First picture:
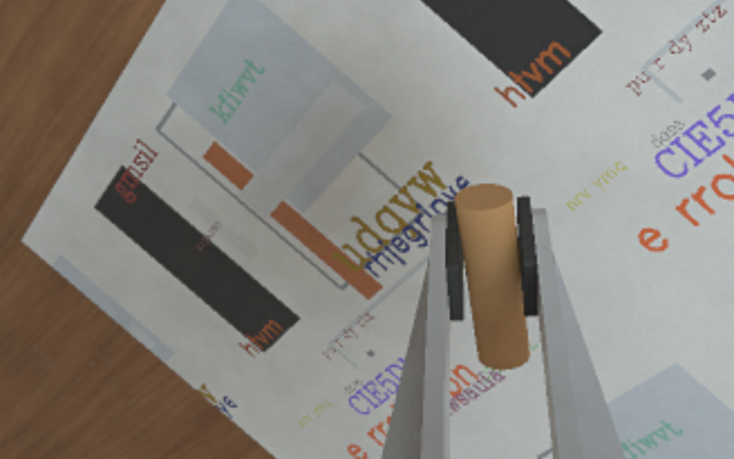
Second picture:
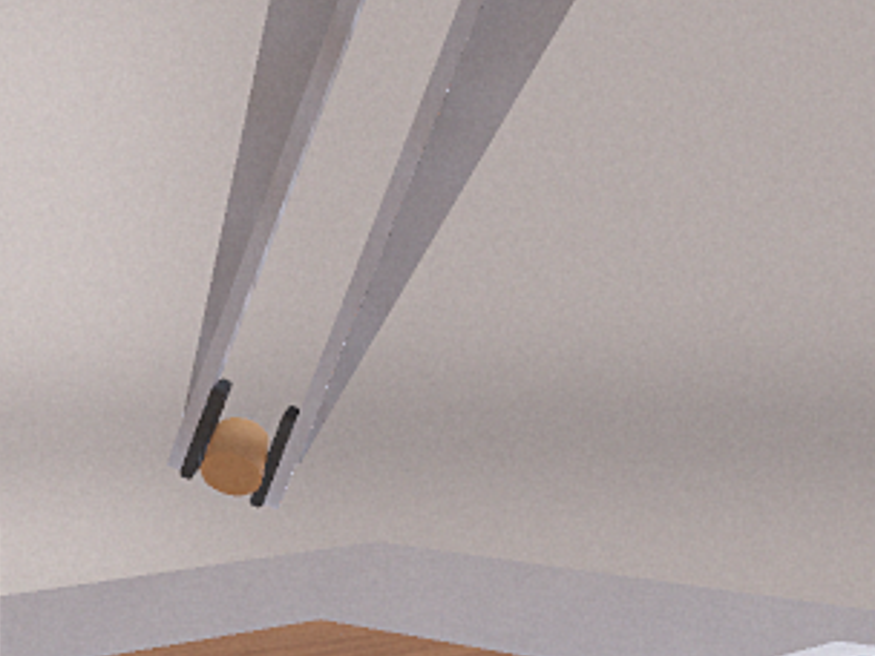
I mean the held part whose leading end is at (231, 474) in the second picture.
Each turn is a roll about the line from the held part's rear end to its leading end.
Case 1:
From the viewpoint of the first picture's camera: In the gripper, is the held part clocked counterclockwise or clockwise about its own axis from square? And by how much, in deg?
Clockwise, 6°

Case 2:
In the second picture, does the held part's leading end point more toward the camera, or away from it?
Toward

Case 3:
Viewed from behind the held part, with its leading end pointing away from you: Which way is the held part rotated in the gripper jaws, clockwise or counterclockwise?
Clockwise
